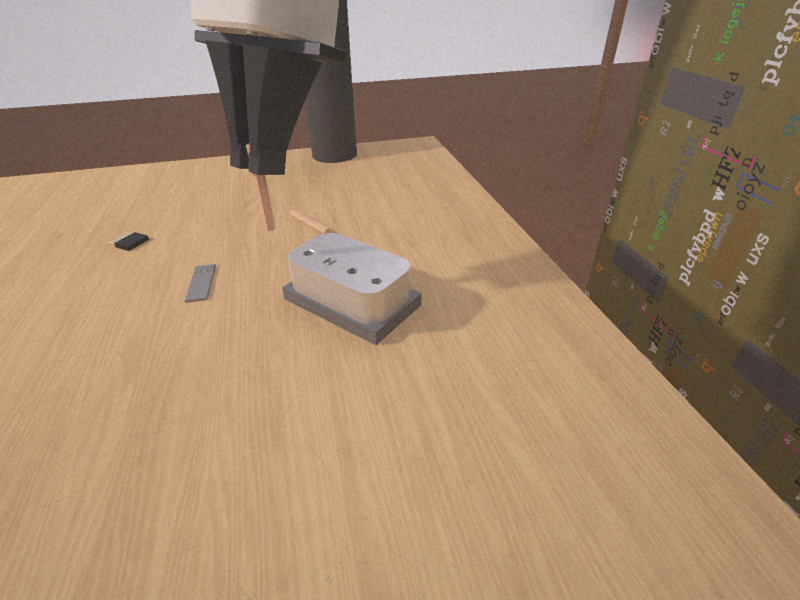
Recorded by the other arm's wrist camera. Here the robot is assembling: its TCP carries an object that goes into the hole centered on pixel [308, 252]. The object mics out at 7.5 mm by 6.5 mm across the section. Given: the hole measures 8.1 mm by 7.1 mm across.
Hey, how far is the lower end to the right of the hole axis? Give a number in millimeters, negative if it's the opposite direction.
-22.2
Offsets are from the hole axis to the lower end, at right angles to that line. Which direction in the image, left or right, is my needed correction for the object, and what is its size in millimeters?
Right, 22.2 mm
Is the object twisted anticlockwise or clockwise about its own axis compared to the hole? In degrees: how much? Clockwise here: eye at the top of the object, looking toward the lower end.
Can't tell exactly from this view: probably between 29 degrees clockwise and 12 degrees anticlockwise. I'd look again from closer, or from another side.
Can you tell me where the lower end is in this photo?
(270,229)
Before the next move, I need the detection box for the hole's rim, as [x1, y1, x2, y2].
[302, 249, 313, 255]
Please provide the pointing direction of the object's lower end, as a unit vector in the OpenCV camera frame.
[0.02, 0.80, 0.60]
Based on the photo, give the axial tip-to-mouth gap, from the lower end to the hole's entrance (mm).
21.5 mm
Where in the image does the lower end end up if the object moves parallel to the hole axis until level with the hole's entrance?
(275,257)
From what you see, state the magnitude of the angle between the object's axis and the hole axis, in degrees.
0 degrees
